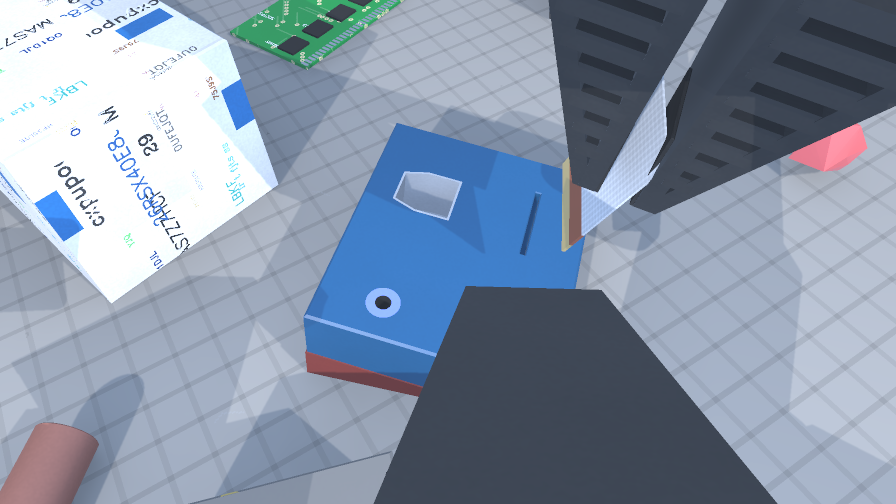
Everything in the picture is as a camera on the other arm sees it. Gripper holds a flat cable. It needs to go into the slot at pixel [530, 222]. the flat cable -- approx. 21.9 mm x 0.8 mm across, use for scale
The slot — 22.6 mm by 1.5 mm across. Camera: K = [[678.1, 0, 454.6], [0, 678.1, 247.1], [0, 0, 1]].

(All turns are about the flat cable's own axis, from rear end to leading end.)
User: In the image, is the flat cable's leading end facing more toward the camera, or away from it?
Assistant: away

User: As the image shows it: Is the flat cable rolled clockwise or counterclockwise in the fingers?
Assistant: counterclockwise
